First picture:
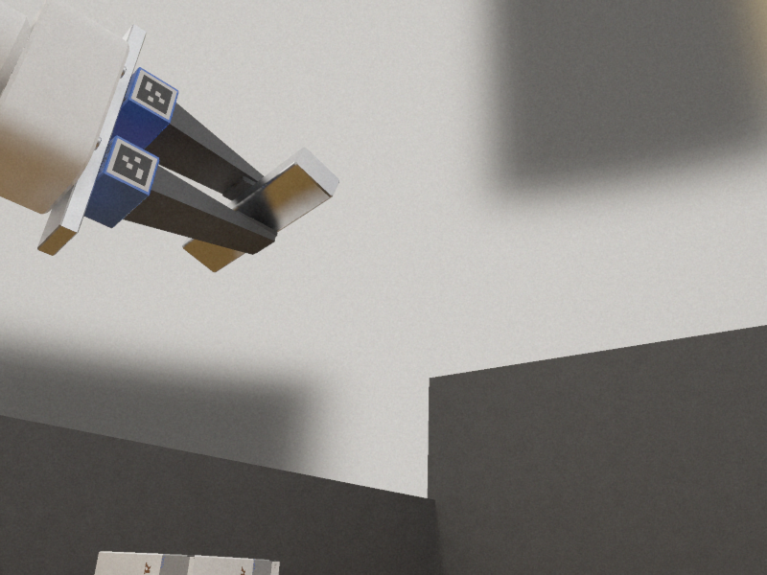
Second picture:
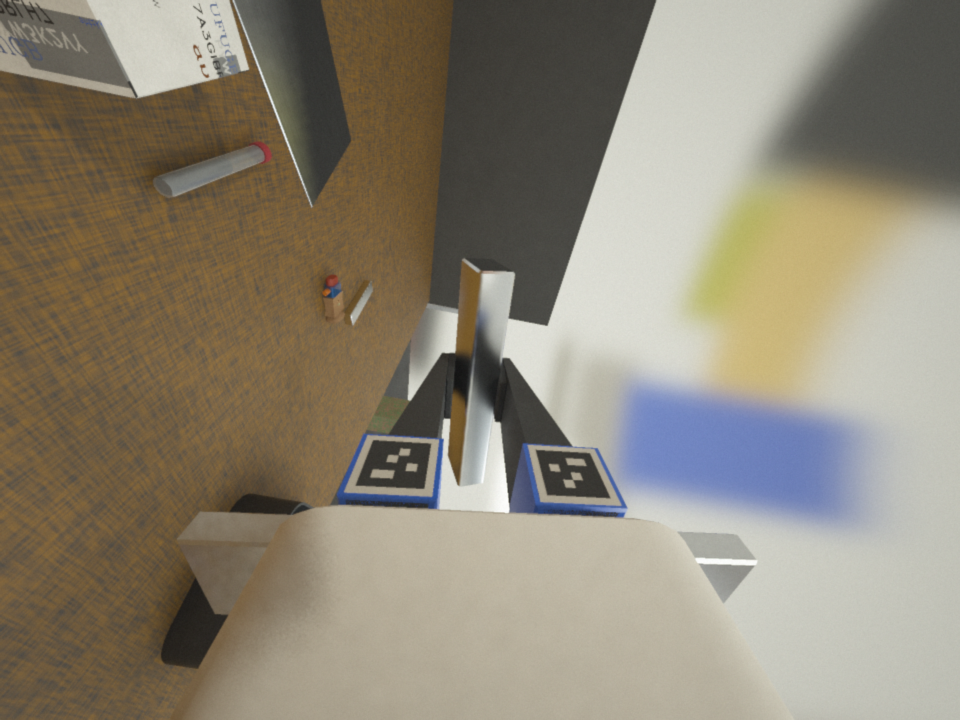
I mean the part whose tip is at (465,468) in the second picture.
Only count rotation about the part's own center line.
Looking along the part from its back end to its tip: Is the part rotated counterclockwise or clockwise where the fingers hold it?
counterclockwise
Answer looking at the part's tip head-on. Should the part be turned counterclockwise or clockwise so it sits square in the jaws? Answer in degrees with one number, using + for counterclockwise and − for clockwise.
16
